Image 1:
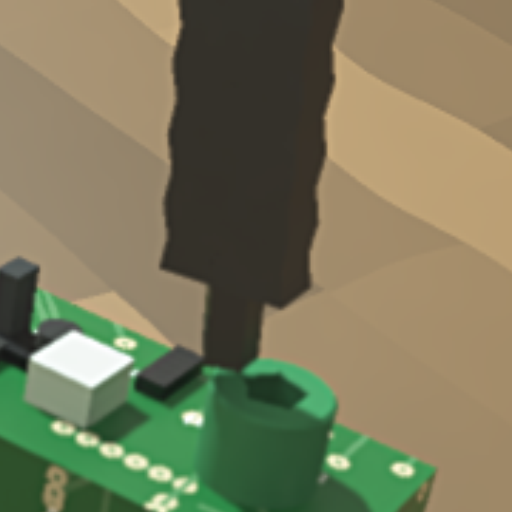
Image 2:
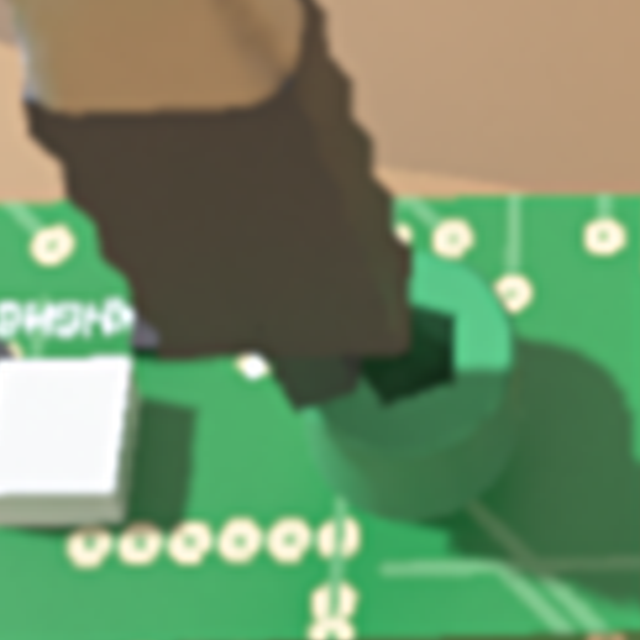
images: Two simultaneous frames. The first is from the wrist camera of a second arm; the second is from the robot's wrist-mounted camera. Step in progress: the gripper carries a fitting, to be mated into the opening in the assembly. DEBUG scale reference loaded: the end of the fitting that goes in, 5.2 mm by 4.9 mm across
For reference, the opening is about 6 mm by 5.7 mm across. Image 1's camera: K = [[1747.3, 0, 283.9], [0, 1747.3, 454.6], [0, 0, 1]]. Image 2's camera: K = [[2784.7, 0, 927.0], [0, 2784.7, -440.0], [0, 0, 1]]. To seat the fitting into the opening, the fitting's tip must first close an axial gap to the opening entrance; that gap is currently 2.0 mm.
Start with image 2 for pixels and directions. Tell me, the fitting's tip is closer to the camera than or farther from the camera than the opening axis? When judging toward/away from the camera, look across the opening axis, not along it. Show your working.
Image 2: tip at (318,365), opening at (406,349)
Image 1: tip at (227,358), opening at (274,389)
Let g be the gap along the axis, d the offset away from image 2's camera, and s the offset to the right in image 2
s ≈ -4.5 mm
In image 2 it looks 0.0 mm out along the axis: 0.42 g + 0.91 d + 0.03 s = 0.0
In image 1 it looks 1.7 mm out along the axis: 0.87 g + 0.49 d - 0.08 s = 1.7
Solving: g = 2.0 mm, d = -0.8 mm
Answer: Closer

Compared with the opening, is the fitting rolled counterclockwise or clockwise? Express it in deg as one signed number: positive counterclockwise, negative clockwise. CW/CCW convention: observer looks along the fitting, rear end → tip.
-1

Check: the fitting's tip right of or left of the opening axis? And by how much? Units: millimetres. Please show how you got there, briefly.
Tip at (318,365), opening at (406,349)
Gap along the axis ≈ 2.0 mm
Pushed straight in, it lands at (320,381)
Its miss has a component of 89.4 px left
Scale that way ≈ 19.87 px/mm
Offset = 89.4 / 19.87 = 4.5 mm
Answer: Left, 4.5 mm

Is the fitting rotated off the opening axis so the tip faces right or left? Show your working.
Tip at (318,365)
30 mm back along its center line: (190,95)
If it were straight, that would be at (263,68)
The difference has a component of 76.3 px left
At about 24.28 px/mm, that's 76.3 / 24.28 = 3.1 mm
Its rear end leans asin(3.1 / 30) = 6° that way, so its tip points right
Answer: Right

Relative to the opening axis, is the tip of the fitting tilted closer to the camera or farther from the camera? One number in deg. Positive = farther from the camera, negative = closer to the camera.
+1

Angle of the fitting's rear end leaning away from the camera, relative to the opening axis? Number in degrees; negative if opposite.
-1
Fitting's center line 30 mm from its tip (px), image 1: (257,20)
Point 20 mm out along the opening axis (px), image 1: (323,181)
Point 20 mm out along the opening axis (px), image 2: (382,165)
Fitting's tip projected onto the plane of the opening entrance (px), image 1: (223,377)
